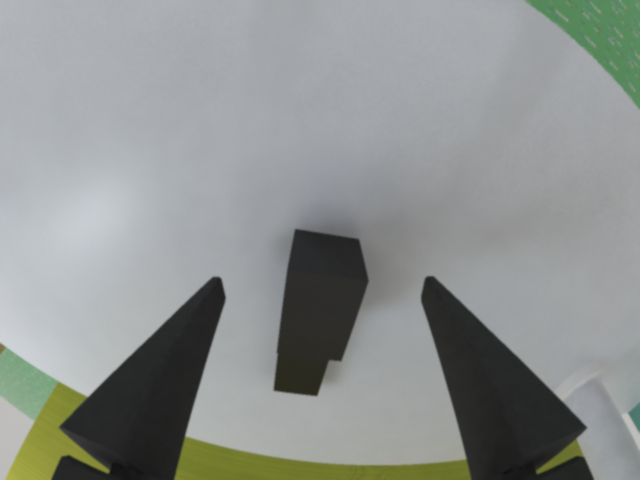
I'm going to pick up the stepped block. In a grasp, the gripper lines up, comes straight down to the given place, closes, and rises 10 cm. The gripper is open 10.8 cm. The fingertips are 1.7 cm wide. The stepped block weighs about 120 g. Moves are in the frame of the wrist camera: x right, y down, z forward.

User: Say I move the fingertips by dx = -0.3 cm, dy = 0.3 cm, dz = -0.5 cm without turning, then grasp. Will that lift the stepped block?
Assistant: Yes
